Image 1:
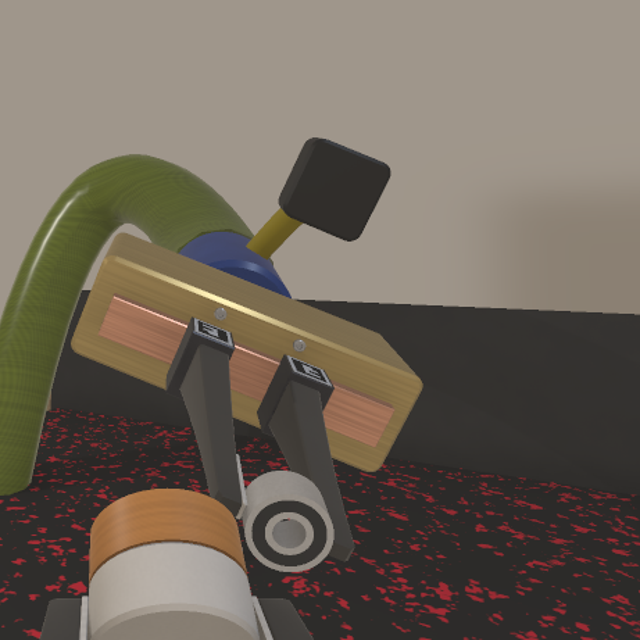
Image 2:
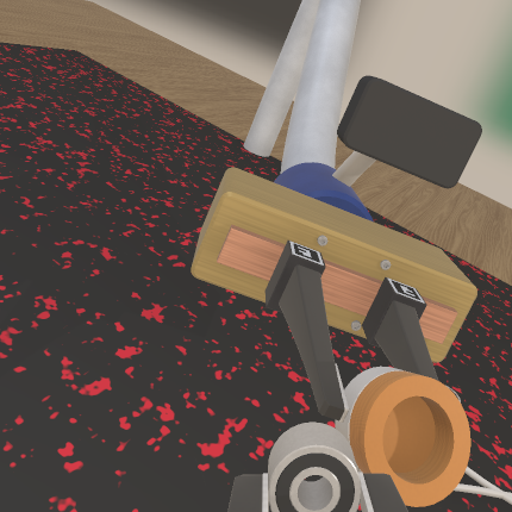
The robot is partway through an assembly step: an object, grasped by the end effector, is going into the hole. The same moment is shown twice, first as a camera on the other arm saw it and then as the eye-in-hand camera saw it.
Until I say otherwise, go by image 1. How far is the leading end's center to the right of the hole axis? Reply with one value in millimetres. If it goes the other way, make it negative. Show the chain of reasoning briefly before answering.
Leading end at [289, 533], hole at [164, 536]
Gap along the axis ≈ 8.9 mm
Pushed straight in, it lands at [298, 569]
Its miss has a component of 126.9 px to the right
Scale that way ≈ 4.43 px/mm
Offset = 126.9 / 4.43 = 28.6 mm
Final answer: 28.6
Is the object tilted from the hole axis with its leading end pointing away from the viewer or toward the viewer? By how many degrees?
toward, 20 degrees
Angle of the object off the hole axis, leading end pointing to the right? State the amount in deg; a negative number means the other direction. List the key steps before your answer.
Leading end at [289, 533]
10 mm back along its center line: [282, 507]
If it were straight, that would be at [279, 497]
The difference has a component of 1.6 px to the right
At about 3.9 px/mm, that's 1.6 / 3.9 = 0.4 mm
Its rear end leans asin(0.4 / 10) = 2° that way, so its leading end points to the left
Final answer: -2
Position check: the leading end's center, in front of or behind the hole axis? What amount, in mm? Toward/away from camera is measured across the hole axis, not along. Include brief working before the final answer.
Image 1: leading end at [289, 533], hole at [164, 536]
Image 2: leading end at [311, 465], hole at [418, 439]
Let g be the gap along the axis, d the offset away from image 1's camera, and s the offset to the right in image 1
s ≈ 28.7 mm
In image 1 it looks -0.9 mm out along the axis: 0.84 g - 0.54 d + 0.06 s = -0.9
In image 2 it looks 16.3 mm across the axis (down is positive): 1.0 d - 0.08 s = 16.3
Solving: g = 8.8 mm, d = 18.6 mm
Final answer: behind, 18.6 mm
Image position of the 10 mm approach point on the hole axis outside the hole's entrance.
[160, 496]
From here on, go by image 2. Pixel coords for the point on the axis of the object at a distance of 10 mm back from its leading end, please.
[315, 492]
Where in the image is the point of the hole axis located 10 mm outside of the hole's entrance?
[437, 448]
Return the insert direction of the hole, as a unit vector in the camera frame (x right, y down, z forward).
[-0.27, 0.27, 0.92]
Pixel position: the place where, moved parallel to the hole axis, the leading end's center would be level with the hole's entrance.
[301, 455]
